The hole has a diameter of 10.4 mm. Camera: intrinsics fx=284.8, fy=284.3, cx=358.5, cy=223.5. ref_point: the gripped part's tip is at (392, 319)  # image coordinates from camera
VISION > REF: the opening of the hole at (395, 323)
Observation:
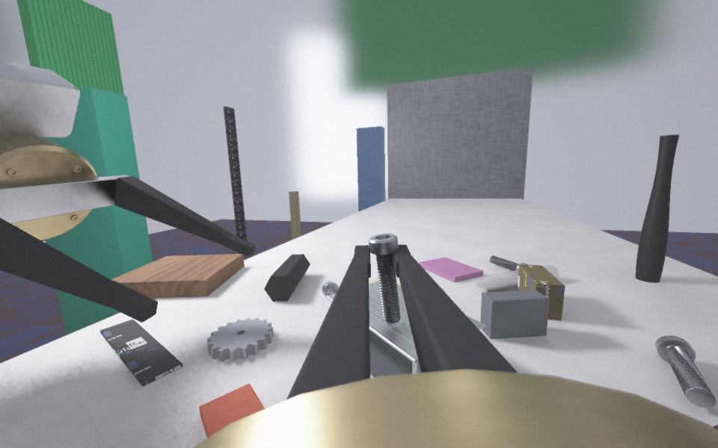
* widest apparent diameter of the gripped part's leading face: 17 px
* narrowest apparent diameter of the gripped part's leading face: 9 px
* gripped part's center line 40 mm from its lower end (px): (384, 253)

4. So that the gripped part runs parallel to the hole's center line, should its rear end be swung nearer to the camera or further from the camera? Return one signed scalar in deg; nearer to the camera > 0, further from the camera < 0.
-4

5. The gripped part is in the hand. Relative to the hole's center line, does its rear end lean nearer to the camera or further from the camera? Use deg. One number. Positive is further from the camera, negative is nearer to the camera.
-4

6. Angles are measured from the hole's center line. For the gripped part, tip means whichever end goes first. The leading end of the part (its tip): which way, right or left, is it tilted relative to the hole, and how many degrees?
Right, 5°

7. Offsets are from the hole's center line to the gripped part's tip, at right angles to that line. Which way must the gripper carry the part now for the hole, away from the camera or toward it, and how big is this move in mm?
Away from the camera, 3.4 mm.

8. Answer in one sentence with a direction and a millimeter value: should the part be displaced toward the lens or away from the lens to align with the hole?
It should be displaced 3.4 mm away from the lens.
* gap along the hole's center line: 4.1 mm
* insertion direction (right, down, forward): [0.03, 0.98, 0.17]
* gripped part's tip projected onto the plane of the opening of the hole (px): (392, 326)
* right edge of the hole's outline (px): (405, 323)

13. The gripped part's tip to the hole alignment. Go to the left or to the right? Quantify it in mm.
right, 2.1 mm

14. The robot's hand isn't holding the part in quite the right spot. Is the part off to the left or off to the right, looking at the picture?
It's off to the left.
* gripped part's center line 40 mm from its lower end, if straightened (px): (391, 251)
